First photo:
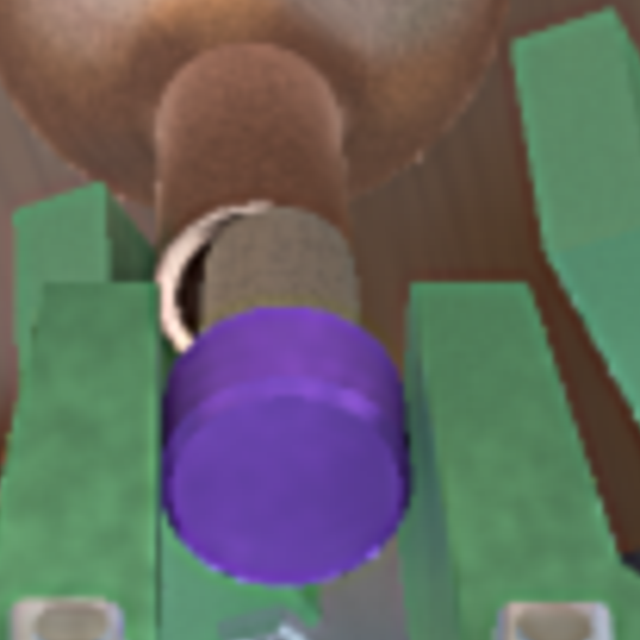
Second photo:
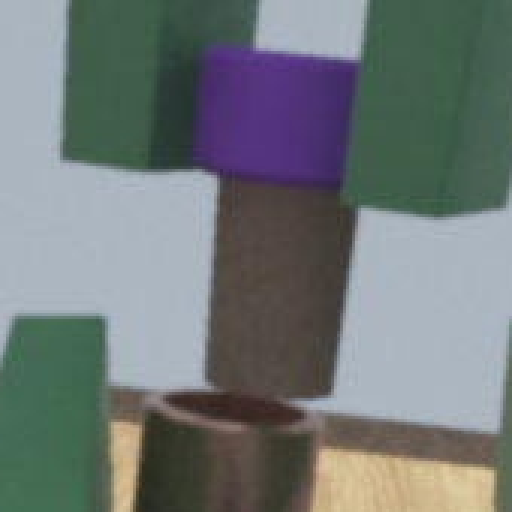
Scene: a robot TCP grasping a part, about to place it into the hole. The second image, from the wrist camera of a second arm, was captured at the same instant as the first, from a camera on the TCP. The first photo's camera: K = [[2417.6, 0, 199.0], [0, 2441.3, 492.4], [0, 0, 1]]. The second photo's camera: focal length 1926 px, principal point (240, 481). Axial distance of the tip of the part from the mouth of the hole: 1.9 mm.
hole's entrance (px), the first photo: (256, 297)
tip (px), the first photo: (279, 274)
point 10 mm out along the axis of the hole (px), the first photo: (259, 360)
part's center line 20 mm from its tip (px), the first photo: (283, 405)
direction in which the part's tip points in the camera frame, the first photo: [0.01, -0.58, 0.81]
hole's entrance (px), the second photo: (234, 406)
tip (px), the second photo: (268, 386)
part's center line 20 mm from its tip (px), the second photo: (290, 178)
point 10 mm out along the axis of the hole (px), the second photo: (246, 303)
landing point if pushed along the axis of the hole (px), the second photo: (265, 405)
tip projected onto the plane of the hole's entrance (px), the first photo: (278, 262)

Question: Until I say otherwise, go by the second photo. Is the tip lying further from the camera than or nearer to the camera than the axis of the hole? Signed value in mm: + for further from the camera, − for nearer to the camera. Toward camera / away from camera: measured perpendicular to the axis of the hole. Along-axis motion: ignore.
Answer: 2

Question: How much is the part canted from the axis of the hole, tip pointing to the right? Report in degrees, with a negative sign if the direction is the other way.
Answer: 1
